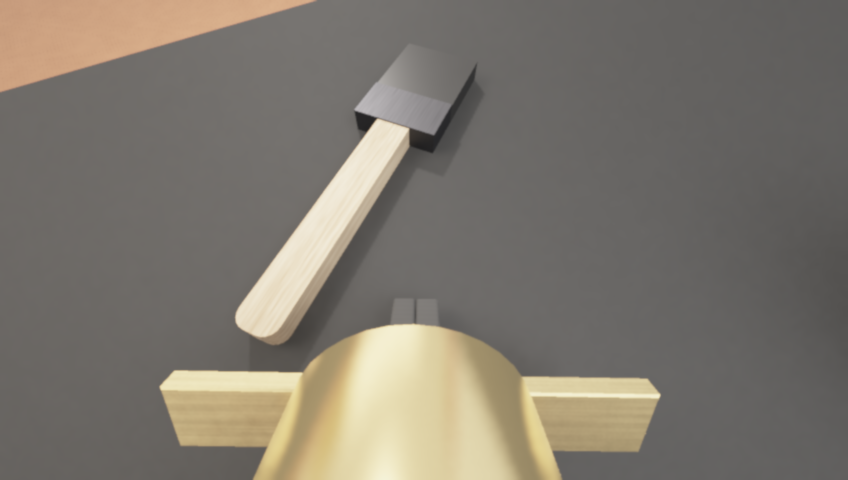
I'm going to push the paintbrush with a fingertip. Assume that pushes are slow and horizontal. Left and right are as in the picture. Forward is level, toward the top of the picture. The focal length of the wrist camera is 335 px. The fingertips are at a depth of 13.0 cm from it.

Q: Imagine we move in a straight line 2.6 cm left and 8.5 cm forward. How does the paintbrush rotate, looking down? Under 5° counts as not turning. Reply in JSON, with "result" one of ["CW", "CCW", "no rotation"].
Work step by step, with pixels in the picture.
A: The push goes from (415, 308) to (366, 148).
In the picture, it goes mostly up.
The center of mass is at (390, 136).
The push's line passes left of the center of mass.
Pushing up, left of the center of mass, turns it clockwise.
Answer: {"result": "CW"}

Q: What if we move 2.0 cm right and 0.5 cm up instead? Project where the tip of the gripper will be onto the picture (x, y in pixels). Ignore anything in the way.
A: (470, 304)
